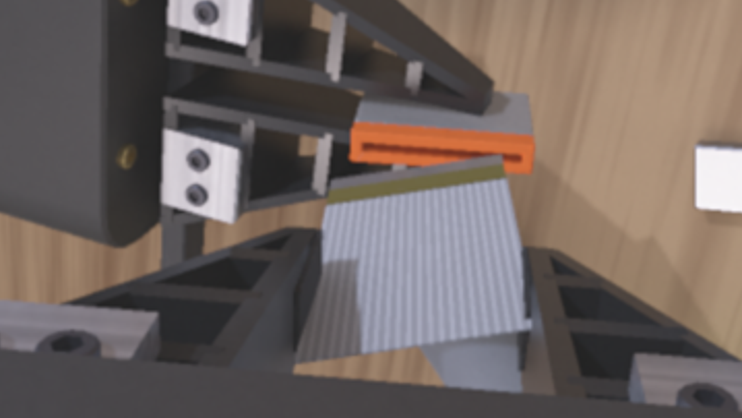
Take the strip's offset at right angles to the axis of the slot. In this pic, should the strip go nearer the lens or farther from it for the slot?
Farther
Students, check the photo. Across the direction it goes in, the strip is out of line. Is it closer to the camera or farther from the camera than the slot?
Closer
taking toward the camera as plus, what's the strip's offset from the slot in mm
+5.5 mm
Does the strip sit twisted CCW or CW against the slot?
It sits twisted 13° CCW.
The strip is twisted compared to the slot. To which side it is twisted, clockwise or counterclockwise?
Counterclockwise
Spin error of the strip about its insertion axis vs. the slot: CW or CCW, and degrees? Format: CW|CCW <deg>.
CCW 13
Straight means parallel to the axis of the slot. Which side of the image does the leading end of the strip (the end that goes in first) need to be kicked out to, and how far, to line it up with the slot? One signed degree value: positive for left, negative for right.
-3°
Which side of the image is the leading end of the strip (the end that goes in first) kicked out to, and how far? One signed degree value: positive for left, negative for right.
3°
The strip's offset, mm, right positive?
-4.2 mm
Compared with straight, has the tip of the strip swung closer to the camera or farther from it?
farther
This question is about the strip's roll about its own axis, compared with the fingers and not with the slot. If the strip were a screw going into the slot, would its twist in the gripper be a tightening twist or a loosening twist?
It would be a loosening twist of 13 degrees.
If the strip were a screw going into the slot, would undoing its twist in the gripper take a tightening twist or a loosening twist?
It would take a tightening twist of 13 degrees.
